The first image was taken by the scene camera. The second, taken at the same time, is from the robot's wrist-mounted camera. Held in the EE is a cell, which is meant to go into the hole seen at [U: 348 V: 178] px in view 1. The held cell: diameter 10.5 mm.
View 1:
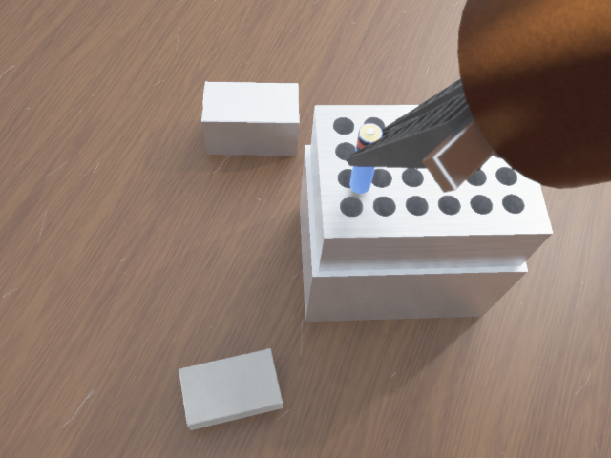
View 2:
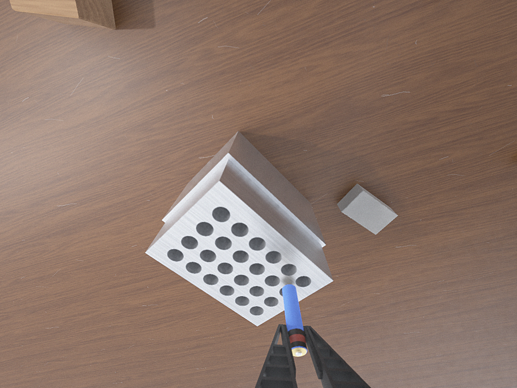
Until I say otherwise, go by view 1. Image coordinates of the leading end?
[360, 185]
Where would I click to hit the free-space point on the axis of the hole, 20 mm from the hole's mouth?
[353, 156]
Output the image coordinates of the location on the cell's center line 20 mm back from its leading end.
[364, 163]
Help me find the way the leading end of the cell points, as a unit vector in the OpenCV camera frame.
[-0.02, 0.45, 0.89]
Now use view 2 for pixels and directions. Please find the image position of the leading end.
[289, 288]
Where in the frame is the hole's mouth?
[286, 292]
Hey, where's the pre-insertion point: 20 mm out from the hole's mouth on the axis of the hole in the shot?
[289, 315]
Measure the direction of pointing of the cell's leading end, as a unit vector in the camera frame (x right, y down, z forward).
[-0.01, -0.48, 0.88]
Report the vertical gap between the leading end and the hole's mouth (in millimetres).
3.5 mm
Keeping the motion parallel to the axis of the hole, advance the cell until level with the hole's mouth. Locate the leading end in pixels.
[288, 285]
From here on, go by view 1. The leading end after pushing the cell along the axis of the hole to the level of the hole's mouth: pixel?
[359, 188]
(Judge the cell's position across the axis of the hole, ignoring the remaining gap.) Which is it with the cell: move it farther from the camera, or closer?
Move it farther from the camera, 4.5 mm.
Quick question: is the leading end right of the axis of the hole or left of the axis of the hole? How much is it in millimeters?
Right, 6.4 mm
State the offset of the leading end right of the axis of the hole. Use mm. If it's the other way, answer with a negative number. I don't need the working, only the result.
+6.4
